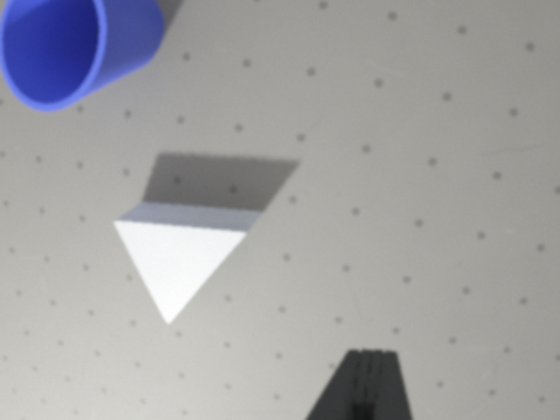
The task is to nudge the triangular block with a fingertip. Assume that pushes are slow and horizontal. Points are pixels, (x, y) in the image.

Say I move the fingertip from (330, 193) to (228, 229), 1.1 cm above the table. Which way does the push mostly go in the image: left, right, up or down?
left

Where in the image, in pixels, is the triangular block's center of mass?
(184, 249)

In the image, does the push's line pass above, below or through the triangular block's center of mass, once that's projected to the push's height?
Through it

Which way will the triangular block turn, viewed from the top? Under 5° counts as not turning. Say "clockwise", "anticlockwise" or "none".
none
